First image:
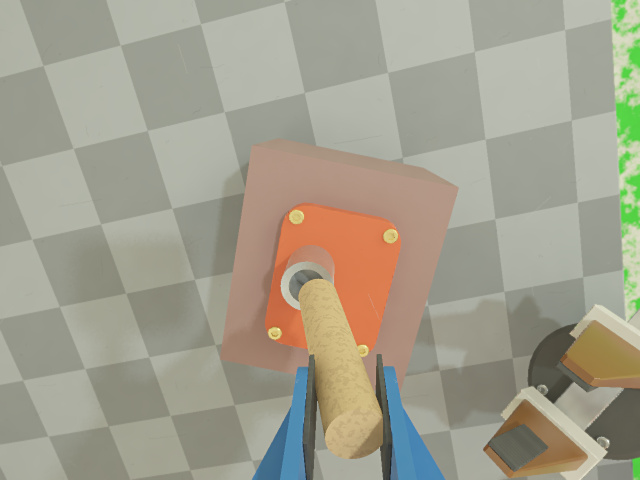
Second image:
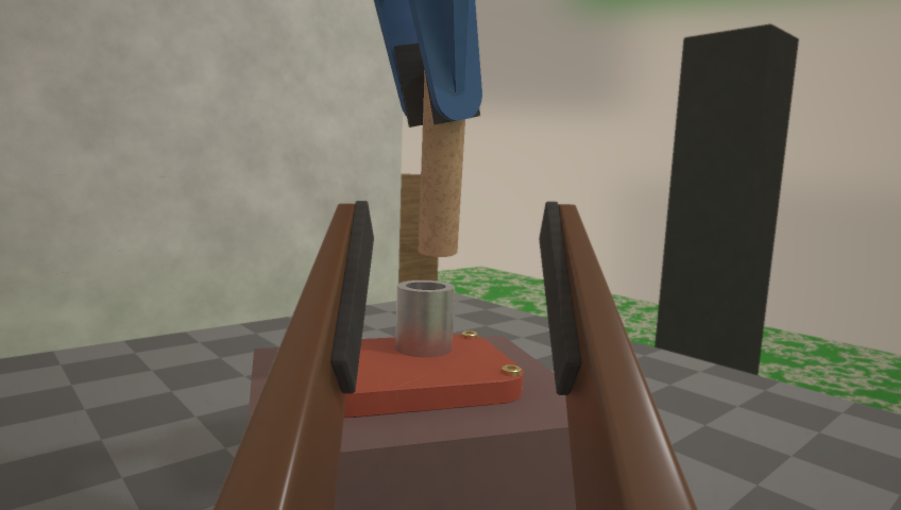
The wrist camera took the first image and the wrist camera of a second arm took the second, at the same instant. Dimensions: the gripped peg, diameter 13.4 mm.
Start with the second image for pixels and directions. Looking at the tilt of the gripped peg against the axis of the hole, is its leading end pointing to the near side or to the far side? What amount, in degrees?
11 deg to the far side

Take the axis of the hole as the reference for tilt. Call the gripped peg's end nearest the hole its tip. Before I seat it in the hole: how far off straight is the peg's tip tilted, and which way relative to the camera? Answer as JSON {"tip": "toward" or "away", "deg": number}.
{"tip": "away", "deg": 11}

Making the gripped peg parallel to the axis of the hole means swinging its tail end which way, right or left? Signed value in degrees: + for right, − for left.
-1

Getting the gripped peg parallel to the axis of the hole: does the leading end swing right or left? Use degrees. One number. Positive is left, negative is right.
-1

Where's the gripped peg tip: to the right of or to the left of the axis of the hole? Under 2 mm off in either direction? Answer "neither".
Right

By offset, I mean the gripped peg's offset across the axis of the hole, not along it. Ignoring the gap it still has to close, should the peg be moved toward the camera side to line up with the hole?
No

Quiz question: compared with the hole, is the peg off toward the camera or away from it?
Toward it
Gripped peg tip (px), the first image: (317, 296)
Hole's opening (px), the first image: (307, 286)
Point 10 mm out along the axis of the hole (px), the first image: (305, 297)
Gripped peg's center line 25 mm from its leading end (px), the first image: (328, 335)
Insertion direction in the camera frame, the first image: [0.05, -0.26, 0.96]
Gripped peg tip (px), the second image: (437, 250)
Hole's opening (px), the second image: (425, 285)
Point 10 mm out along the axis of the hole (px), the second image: (426, 257)
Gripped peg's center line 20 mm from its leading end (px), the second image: (440, 193)
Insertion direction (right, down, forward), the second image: [-0.04, 0.99, 0.14]
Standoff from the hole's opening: 13.1 mm
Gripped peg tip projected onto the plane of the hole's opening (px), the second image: (436, 288)
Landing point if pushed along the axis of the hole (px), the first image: (319, 282)
